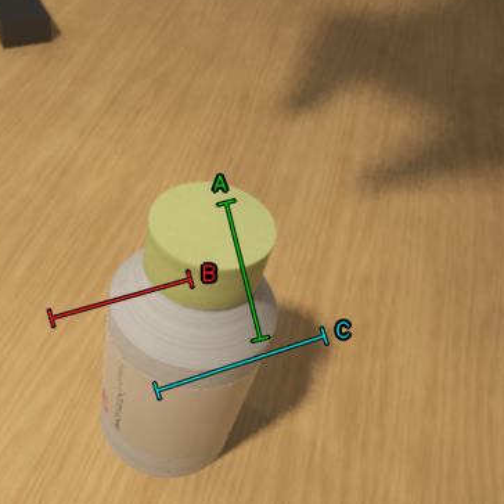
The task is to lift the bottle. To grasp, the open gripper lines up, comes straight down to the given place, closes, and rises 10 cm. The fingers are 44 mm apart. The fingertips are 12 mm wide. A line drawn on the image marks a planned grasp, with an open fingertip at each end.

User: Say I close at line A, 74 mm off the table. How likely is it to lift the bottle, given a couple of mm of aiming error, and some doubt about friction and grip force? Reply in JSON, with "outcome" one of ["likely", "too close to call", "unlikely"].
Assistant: {"outcome": "likely"}
